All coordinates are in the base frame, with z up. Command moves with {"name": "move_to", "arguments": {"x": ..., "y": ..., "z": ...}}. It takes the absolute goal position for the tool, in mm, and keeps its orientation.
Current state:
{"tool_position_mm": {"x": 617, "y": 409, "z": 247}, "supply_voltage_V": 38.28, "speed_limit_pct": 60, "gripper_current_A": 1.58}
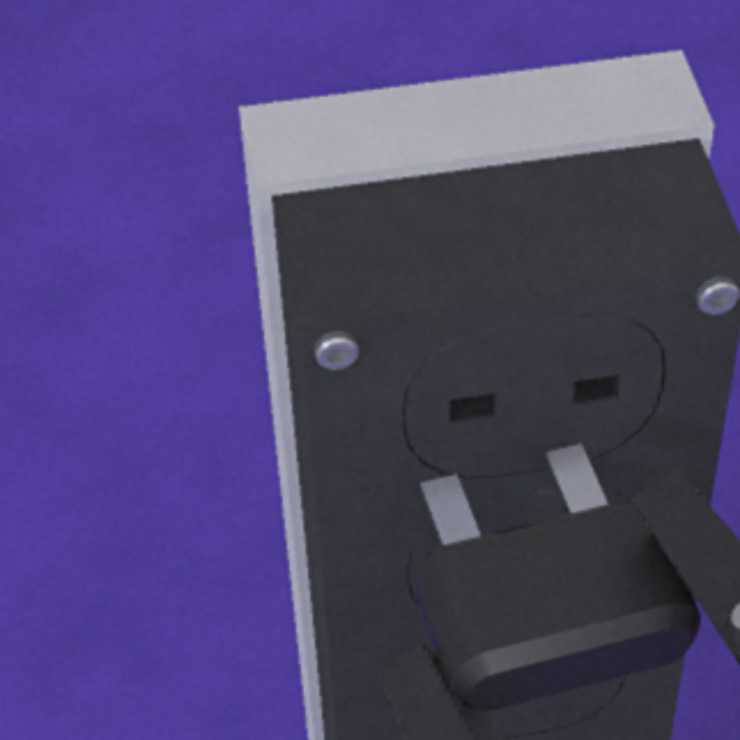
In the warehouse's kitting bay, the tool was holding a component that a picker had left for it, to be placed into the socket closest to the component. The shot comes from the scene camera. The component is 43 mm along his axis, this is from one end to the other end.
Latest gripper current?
1.58 A
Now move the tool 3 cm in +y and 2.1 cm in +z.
{"name": "move_to", "arguments": {"x": 617, "y": 439, "z": 268}}
